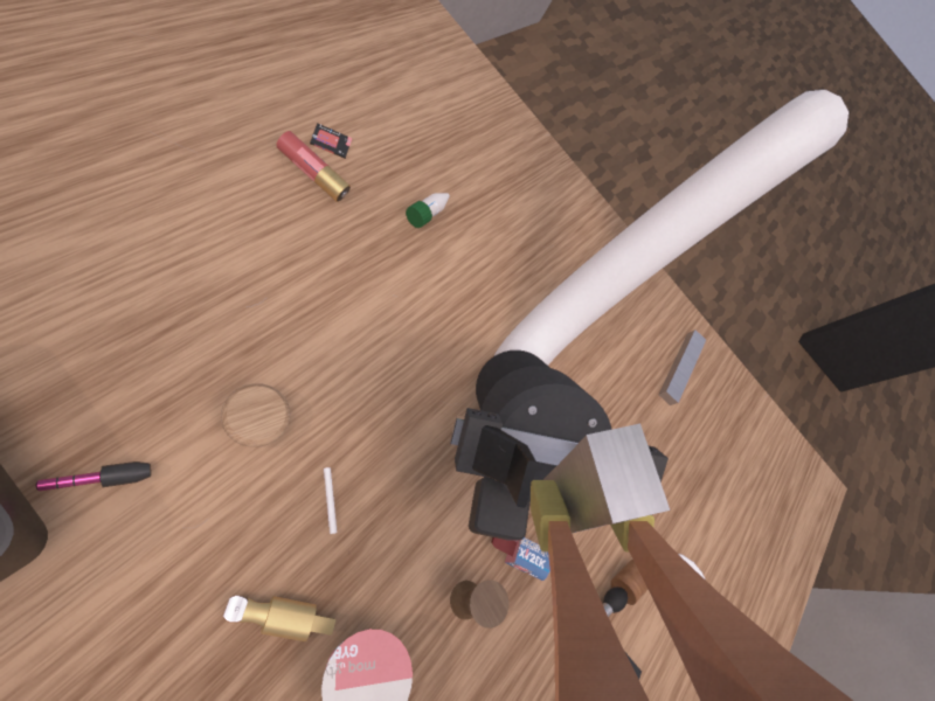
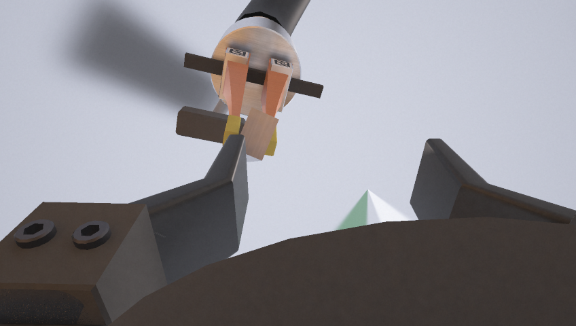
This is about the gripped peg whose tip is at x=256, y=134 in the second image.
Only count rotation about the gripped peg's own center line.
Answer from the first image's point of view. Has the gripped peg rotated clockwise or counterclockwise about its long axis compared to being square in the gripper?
Counterclockwise

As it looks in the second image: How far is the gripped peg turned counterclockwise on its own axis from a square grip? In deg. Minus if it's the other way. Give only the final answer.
-12

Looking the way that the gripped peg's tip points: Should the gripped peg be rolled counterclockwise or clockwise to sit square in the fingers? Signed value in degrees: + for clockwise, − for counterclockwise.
12

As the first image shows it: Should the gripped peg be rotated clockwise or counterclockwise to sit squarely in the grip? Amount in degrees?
12° clockwise
